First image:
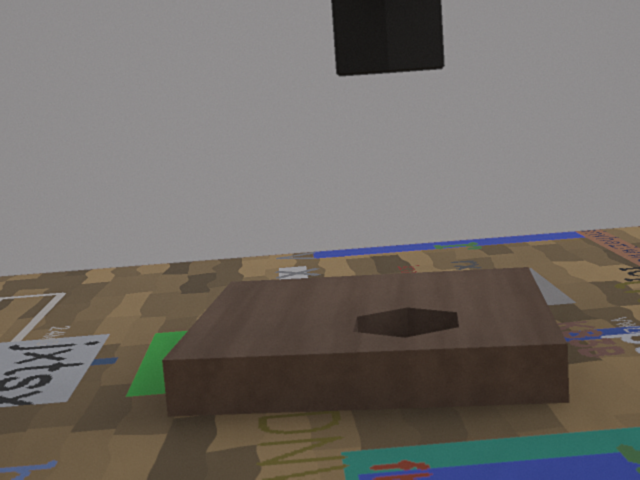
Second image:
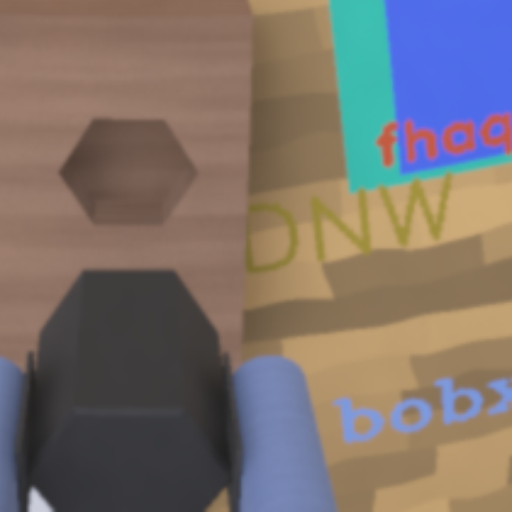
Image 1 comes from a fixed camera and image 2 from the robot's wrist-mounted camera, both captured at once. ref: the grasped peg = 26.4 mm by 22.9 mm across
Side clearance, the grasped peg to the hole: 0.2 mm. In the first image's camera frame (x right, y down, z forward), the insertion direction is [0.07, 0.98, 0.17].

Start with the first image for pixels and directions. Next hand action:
It's lined up and straight, so push it straight in.
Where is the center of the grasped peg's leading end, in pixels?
(391, 72)
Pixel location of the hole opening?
(406, 321)
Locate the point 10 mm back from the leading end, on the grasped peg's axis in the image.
(388, 25)
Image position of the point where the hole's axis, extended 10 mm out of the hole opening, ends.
(403, 278)
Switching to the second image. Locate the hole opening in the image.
(128, 173)
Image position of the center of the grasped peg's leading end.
(129, 330)
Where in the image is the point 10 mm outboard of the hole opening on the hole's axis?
(128, 196)
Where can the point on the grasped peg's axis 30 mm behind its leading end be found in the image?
(128, 452)
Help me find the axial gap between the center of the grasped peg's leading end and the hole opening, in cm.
5.58 cm
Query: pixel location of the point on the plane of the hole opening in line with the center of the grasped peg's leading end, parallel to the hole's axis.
(129, 173)
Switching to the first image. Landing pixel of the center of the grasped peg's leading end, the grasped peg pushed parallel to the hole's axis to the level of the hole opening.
(406, 321)
